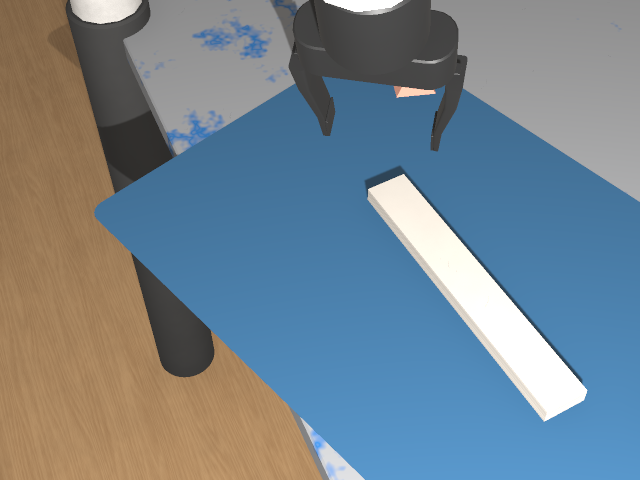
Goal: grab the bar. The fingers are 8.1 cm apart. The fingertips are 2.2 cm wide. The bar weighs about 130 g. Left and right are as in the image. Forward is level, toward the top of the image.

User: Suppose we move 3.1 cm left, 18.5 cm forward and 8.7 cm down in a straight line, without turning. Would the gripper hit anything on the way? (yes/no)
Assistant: no
